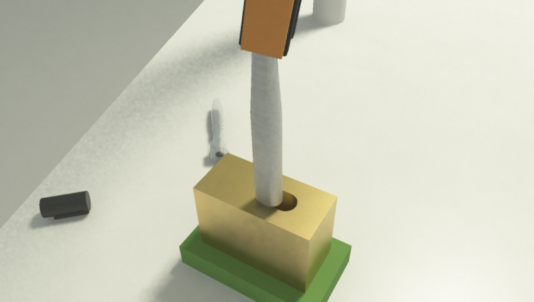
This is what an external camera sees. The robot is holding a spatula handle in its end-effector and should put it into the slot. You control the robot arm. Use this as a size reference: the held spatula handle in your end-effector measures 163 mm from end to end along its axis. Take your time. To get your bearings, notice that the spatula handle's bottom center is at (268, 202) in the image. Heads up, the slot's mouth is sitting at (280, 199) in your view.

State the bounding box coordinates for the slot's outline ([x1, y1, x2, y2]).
[263, 188, 297, 211]

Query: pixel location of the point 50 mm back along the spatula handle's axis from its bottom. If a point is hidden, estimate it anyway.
(266, 132)

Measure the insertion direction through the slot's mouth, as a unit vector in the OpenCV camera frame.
[0.01, 0.75, 0.66]

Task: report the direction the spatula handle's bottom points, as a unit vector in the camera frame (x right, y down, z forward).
[0.02, 0.75, 0.66]

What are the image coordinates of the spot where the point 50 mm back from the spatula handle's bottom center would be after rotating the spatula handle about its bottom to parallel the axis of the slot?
(268, 133)

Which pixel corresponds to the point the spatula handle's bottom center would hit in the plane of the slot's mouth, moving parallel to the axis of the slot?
(268, 202)

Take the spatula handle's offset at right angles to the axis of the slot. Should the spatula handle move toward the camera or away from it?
away

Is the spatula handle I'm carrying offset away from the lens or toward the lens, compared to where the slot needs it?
It's offset toward the lens.

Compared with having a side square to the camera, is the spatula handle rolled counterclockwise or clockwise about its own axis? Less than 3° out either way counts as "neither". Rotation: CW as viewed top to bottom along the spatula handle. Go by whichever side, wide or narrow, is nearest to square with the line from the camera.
Clockwise

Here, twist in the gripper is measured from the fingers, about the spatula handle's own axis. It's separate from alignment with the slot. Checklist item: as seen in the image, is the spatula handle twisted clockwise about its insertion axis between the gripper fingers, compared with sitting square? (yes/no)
Yes

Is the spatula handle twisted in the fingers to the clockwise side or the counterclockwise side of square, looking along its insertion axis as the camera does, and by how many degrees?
the clockwise side, 21 degrees

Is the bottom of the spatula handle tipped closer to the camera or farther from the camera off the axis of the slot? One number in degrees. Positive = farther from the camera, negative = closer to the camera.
0

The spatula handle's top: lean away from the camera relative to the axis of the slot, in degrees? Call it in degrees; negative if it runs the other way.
0
